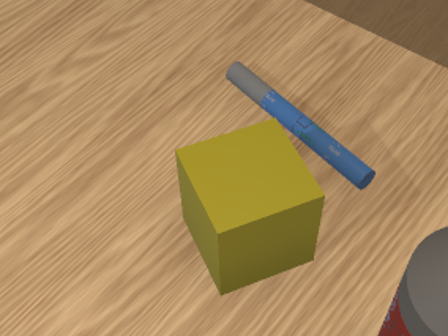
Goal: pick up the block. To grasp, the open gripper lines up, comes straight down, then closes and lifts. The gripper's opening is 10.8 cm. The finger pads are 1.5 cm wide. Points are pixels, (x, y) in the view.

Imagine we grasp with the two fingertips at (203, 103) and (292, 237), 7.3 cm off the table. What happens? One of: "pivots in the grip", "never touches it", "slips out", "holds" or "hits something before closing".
never touches it
